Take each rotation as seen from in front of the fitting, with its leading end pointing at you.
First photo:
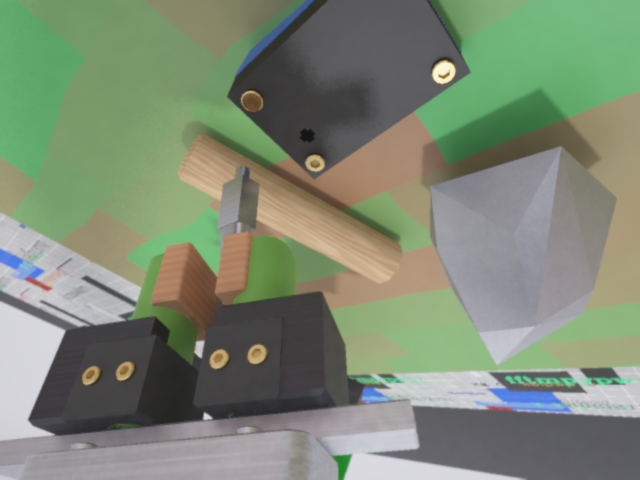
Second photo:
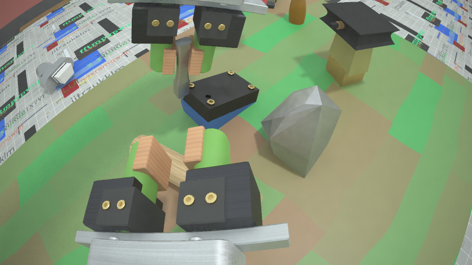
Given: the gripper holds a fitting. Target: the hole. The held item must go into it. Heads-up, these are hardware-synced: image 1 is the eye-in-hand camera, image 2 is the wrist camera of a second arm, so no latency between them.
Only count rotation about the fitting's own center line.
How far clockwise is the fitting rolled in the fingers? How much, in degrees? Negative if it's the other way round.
25.9
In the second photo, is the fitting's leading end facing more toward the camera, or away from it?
away
